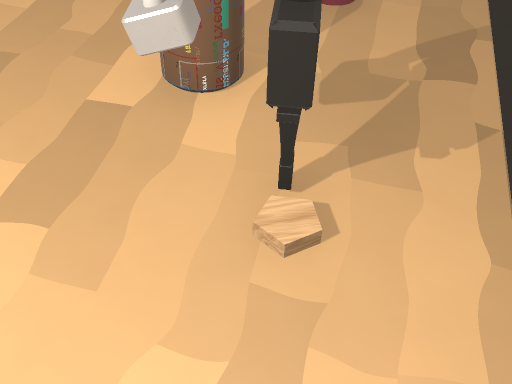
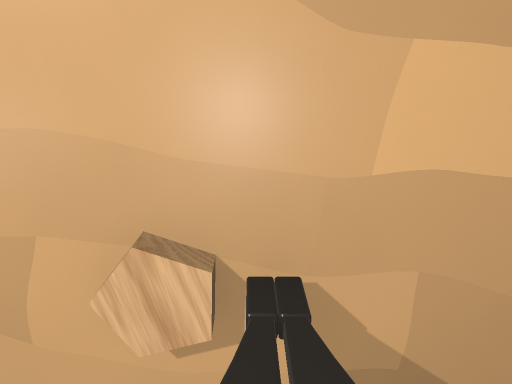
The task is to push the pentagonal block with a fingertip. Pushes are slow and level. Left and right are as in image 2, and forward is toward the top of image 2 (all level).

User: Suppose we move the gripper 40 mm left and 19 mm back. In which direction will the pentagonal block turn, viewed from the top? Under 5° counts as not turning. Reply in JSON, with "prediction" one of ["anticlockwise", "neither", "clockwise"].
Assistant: {"prediction": "clockwise"}
